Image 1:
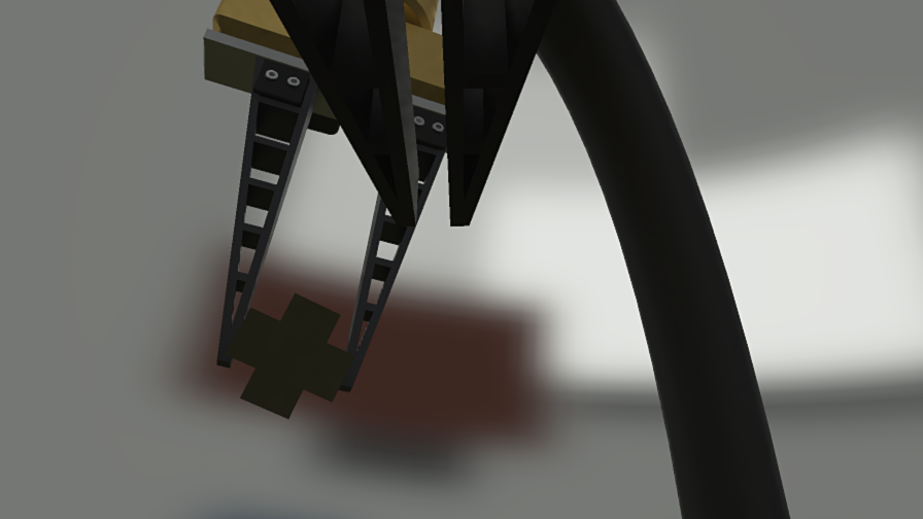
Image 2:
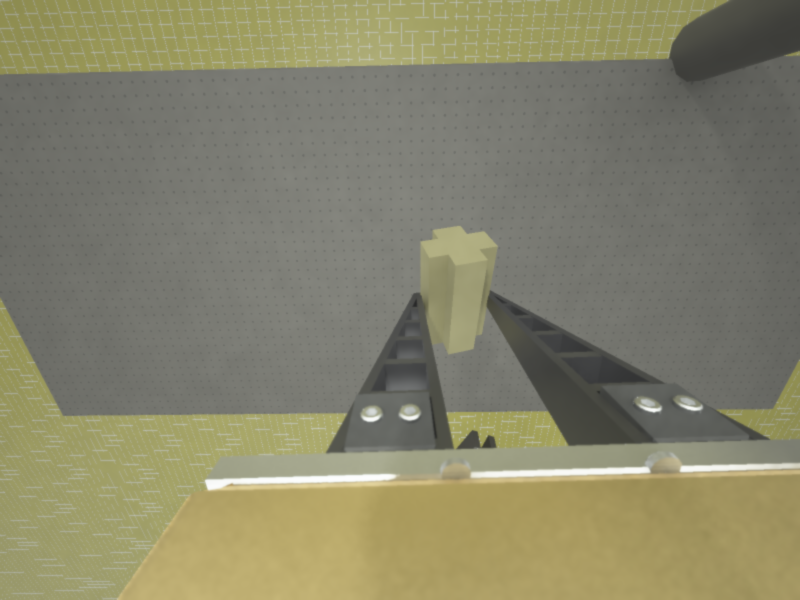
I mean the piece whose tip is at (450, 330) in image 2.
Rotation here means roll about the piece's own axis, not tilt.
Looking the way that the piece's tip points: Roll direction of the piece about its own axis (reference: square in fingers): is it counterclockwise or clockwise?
Counterclockwise
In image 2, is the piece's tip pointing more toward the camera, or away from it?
Away
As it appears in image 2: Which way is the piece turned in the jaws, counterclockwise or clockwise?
Counterclockwise
